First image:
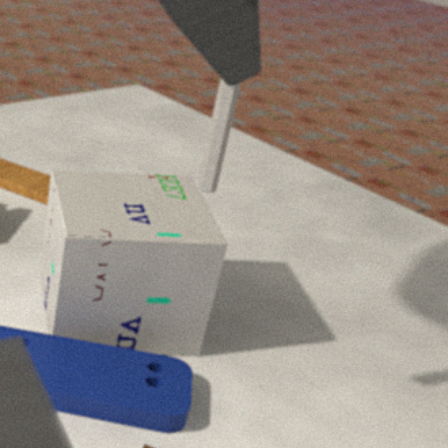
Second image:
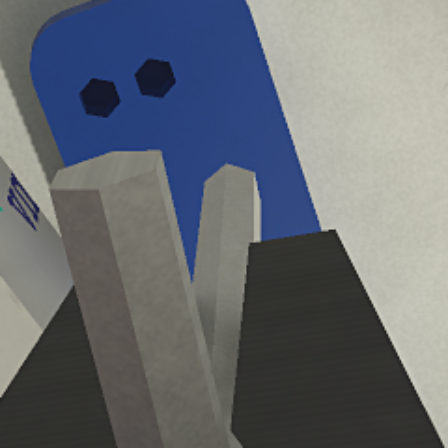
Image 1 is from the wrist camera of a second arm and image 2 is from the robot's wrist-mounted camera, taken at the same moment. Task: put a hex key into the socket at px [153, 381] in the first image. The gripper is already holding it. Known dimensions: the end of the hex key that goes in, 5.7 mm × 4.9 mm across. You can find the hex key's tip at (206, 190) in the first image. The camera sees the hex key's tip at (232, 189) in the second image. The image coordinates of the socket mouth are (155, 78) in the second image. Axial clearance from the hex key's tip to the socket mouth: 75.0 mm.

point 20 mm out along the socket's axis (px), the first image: (164, 335)
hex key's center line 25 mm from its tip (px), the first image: (225, 104)
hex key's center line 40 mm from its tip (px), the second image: (222, 369)
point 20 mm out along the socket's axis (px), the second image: (164, 106)
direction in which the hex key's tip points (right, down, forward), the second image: [0.03, -0.35, 0.94]
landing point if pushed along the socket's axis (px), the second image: (173, 55)
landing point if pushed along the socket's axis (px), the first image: (159, 389)
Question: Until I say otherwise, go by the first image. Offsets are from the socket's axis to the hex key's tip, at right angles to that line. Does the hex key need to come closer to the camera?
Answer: No.
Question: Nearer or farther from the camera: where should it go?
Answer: farther
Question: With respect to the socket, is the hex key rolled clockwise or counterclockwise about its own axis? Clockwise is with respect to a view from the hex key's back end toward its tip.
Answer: clockwise
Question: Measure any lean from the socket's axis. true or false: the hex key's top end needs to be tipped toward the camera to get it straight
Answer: true
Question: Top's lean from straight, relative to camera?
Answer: 8° away from the camera.
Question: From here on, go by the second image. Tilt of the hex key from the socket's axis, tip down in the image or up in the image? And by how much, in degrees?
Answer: up, 2 deg
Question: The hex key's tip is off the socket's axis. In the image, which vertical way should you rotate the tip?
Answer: Down
